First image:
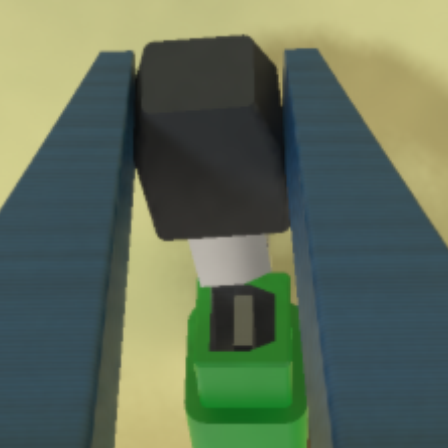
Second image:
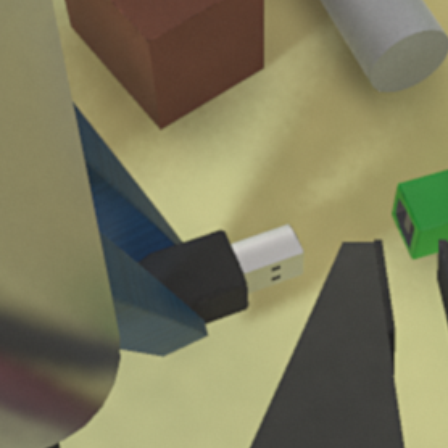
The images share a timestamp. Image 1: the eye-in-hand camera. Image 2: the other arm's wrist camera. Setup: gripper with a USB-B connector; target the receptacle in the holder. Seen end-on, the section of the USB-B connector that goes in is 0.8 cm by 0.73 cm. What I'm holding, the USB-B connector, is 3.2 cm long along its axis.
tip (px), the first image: x=235, y=250
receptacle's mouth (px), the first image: x=243, y=317
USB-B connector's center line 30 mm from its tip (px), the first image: x=201, y=88
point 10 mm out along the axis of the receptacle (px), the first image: x=240, y=279
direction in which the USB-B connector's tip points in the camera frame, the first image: [0.09, 0.63, 0.77]
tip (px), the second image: x=296, y=247
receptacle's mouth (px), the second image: x=404, y=222
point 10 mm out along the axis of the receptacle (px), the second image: x=356, y=236
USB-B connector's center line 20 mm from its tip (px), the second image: x=195, y=283
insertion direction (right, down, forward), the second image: [0.94, -0.25, 0.22]
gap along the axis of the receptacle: 22.0 mm
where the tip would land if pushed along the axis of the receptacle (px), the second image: x=405, y=215
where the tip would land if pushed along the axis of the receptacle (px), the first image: x=243, y=337
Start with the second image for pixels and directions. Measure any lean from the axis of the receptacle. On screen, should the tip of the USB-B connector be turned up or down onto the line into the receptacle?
down
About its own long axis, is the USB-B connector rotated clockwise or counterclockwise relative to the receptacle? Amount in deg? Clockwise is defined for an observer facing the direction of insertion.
counterclockwise, 2.3°
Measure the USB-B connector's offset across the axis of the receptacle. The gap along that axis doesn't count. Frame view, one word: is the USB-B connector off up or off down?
up
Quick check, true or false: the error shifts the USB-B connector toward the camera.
True
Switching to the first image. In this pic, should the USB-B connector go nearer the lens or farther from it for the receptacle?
Farther
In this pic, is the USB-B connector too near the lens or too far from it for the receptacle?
Too near
